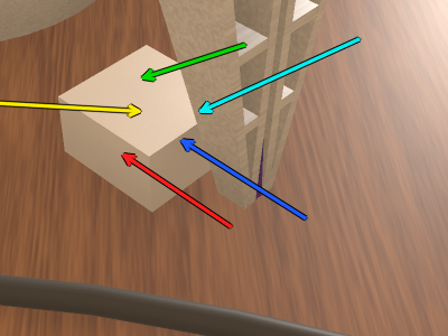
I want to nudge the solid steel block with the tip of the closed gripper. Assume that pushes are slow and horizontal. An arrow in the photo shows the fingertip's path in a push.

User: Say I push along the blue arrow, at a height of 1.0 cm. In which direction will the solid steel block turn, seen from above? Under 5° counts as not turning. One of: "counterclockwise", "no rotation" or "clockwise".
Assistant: no rotation
